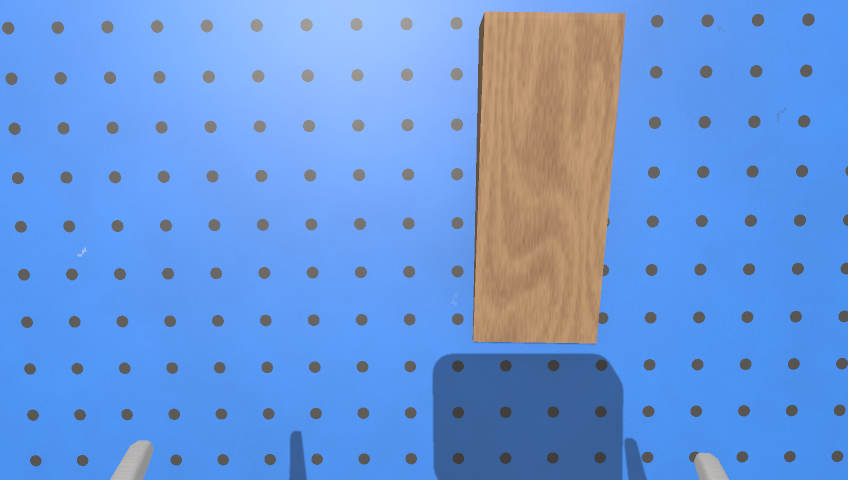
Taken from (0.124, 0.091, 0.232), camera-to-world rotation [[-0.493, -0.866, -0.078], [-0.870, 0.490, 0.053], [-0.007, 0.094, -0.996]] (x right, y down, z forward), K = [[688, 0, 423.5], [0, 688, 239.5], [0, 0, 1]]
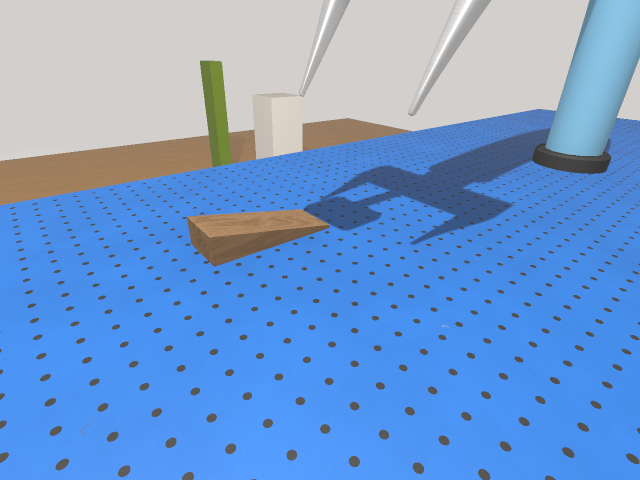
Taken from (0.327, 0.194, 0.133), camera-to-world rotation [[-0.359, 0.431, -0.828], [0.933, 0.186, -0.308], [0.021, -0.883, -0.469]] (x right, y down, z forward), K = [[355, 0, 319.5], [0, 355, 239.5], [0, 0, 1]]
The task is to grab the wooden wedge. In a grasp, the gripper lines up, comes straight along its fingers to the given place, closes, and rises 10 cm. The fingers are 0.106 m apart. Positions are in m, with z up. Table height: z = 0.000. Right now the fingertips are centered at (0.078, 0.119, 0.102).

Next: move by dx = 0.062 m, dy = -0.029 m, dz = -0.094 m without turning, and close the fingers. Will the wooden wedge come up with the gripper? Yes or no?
No

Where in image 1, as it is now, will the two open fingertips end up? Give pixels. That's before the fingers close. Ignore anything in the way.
(246, 127) and (575, 134)
